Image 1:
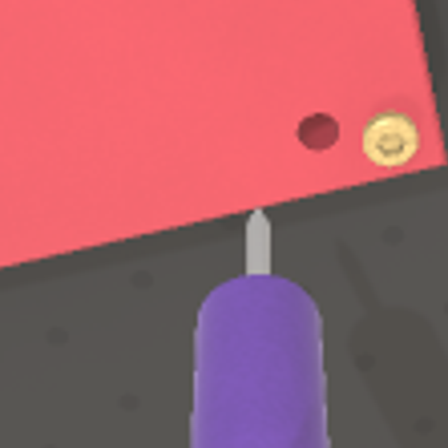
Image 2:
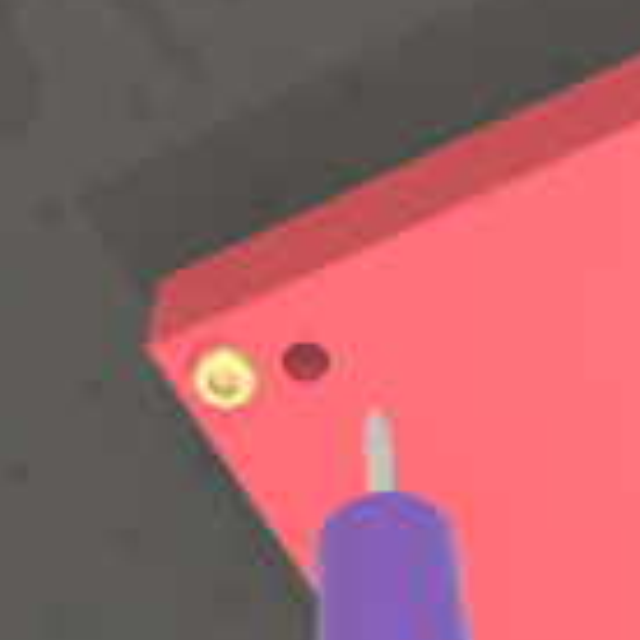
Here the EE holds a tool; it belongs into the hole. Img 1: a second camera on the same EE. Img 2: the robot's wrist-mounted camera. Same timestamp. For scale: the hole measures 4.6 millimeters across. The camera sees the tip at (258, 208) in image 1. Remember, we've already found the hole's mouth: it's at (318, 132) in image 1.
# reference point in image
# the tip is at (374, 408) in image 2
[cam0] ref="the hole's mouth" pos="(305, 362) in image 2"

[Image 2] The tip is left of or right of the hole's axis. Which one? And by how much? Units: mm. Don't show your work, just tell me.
Right, 6.4 mm

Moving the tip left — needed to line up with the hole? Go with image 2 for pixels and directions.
Yes

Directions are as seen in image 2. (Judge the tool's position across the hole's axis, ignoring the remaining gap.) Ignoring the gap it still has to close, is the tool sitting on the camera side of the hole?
Yes

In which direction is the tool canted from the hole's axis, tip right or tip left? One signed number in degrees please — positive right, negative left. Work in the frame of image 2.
-2
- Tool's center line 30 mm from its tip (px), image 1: (259, 393)
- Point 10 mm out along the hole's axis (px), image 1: (324, 181)
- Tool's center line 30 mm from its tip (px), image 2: (392, 628)
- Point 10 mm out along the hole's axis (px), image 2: (303, 420)
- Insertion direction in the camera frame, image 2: [-0.04, -0.62, 0.78]
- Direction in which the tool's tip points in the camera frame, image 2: [-0.07, -0.63, 0.78]
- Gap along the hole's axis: 12.7 mm
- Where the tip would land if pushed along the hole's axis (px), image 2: (372, 335)
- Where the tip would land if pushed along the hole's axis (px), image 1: (254, 145)
